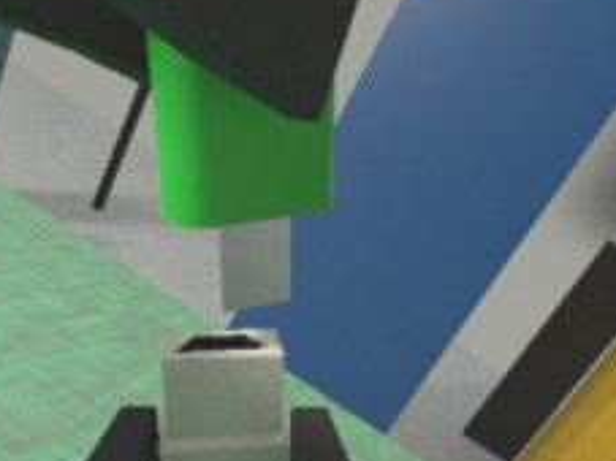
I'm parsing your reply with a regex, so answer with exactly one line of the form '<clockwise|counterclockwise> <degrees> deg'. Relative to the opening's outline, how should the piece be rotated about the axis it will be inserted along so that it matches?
clockwise 20 deg
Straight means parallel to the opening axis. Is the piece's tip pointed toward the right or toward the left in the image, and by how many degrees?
Toward the right, 2°
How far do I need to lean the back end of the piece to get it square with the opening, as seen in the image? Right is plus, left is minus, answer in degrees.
2°
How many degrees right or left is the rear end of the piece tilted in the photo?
2° left.
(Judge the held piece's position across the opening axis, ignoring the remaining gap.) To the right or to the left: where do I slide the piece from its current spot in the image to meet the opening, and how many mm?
To the left, 5.1 mm
